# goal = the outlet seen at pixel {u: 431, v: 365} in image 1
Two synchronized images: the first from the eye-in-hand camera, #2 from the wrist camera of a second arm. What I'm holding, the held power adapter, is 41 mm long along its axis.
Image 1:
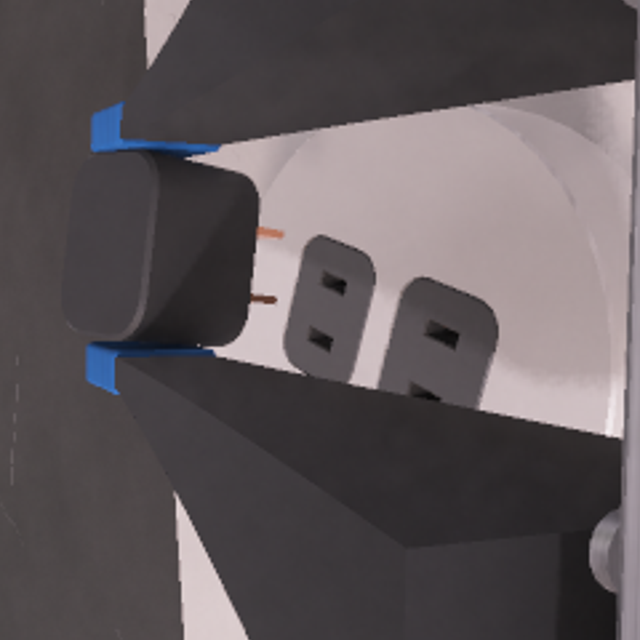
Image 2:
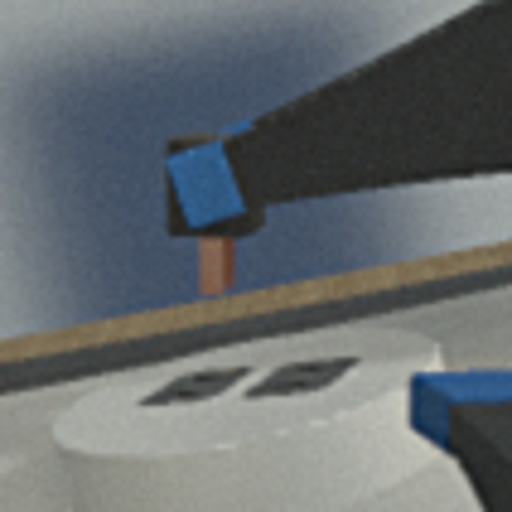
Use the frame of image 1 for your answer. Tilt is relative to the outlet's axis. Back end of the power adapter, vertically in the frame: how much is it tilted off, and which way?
3°, up

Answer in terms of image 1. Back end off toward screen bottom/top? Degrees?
Toward screen top, 3°

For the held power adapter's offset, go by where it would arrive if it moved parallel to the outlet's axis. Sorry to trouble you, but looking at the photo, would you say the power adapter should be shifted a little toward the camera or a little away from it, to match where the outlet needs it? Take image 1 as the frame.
toward

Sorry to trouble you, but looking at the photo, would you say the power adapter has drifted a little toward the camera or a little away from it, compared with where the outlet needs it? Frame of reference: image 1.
away

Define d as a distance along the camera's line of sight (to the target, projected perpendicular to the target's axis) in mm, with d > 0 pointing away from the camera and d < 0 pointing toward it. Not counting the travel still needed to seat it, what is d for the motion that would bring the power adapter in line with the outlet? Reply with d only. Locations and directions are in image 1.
-20.1

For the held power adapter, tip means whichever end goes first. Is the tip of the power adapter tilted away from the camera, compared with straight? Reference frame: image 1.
Yes

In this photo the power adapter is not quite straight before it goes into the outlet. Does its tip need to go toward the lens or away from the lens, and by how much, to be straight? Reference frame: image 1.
Toward the lens, 12°

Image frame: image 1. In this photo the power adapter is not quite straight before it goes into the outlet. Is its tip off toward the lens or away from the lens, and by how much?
Away from the lens, 12°

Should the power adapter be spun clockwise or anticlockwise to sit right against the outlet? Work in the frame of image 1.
clockwise

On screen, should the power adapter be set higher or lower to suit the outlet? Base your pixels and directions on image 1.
lower

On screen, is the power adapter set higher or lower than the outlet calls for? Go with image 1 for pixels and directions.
higher
